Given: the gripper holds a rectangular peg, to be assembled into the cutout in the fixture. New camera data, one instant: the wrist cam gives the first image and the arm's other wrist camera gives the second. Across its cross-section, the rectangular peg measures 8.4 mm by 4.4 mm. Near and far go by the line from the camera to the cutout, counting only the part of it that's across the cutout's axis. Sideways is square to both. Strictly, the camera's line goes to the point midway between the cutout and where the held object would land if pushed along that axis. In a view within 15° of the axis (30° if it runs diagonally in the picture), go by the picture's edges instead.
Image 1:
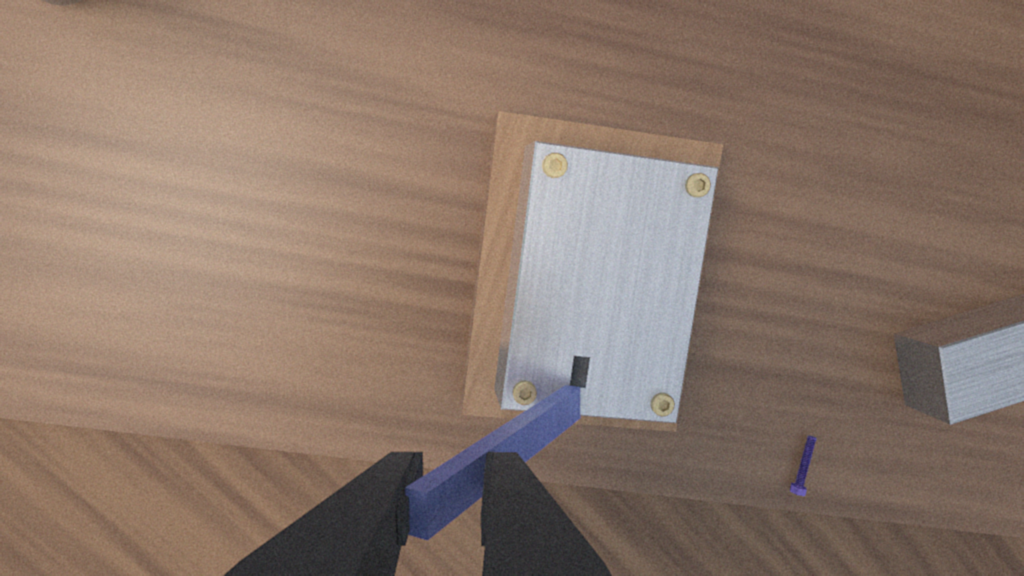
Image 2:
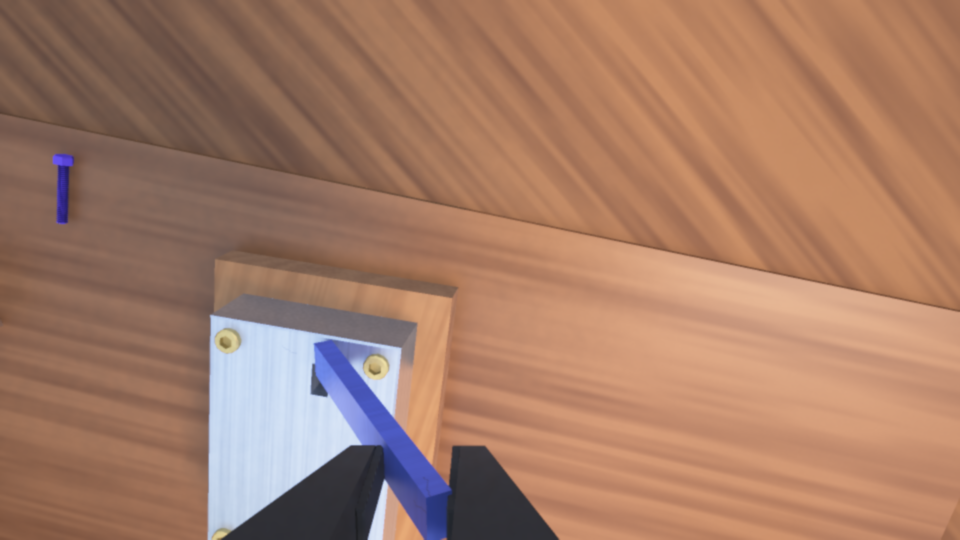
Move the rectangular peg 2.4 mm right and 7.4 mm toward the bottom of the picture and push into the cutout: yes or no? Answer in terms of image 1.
No. That move goes the wrong way. Tilt the rectangular peg's tail end 35° right, pivoting on its leading end. Roll it 7° clockwise, as seen from its tail end. Shift the rectangular peg 2.4 mm right and 7.4 mm toward the top of the picture. Then guide it straight in.
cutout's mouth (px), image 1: (579, 372)
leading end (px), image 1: (572, 401)
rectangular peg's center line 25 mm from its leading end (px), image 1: (531, 431)
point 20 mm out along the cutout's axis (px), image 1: (599, 394)
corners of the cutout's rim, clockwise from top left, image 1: (573, 355), (590, 357), (585, 388), (569, 386)
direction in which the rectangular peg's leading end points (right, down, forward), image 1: [0.46, -0.11, 0.88]
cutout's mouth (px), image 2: (319, 380)
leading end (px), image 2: (323, 357)
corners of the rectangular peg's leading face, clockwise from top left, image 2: (313, 343), (331, 339), (333, 371), (315, 375)
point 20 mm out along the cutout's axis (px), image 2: (287, 418)
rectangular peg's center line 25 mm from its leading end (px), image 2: (354, 399)
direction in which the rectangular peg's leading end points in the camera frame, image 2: [-0.46, -0.25, 0.85]
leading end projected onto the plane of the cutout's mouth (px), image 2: (327, 353)
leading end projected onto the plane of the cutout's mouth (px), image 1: (570, 398)
